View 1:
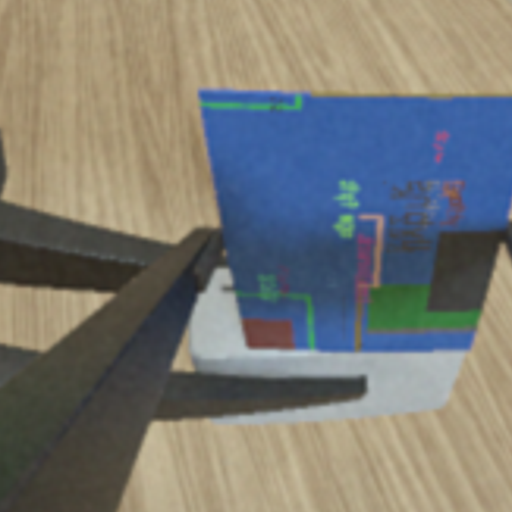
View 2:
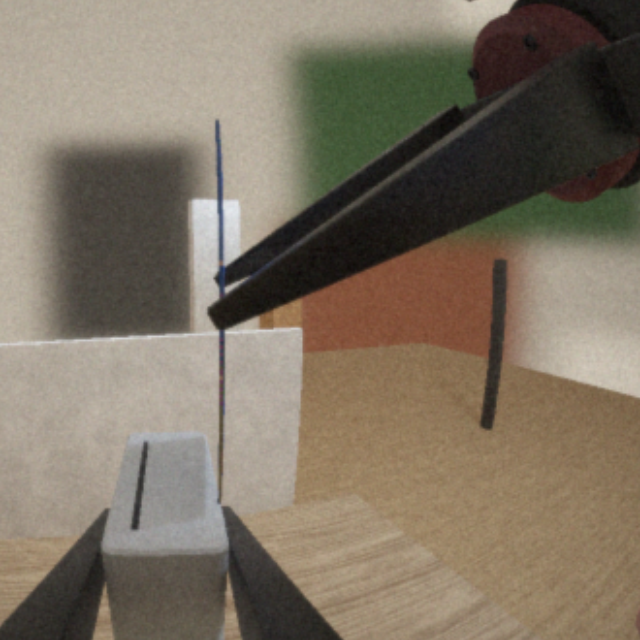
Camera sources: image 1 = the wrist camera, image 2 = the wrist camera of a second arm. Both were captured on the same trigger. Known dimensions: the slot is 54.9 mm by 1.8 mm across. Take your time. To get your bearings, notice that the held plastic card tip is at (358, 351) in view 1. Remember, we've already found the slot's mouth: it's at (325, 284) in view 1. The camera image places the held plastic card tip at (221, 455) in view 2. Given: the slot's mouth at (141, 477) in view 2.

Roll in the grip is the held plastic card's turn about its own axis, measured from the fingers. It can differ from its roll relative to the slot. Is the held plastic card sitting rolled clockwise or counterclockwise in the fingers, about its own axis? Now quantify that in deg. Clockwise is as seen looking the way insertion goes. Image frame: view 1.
0 deg

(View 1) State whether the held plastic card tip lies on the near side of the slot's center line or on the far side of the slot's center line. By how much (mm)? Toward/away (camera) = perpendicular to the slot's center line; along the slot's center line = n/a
Near side, 21.9 mm

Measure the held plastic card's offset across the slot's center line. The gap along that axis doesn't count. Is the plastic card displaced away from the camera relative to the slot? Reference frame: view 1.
No

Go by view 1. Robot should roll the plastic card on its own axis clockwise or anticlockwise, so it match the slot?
anticlockwise

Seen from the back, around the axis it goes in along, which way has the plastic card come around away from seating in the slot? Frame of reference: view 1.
Clockwise

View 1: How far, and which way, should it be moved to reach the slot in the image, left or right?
9.5 mm left

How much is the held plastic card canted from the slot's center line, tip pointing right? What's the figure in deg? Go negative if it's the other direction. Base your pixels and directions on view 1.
2

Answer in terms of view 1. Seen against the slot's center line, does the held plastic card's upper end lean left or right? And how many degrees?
Left, 2 deg

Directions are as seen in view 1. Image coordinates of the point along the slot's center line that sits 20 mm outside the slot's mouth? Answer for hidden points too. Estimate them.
(327, 241)

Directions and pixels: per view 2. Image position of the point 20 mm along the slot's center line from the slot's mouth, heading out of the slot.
(138, 410)

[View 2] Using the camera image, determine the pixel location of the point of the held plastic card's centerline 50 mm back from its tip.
(222, 281)

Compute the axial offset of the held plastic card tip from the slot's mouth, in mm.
3.8 mm

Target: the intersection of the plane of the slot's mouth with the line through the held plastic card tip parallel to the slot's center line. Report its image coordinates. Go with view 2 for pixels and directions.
(221, 466)

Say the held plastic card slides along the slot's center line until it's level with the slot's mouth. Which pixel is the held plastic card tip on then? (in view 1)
(357, 358)
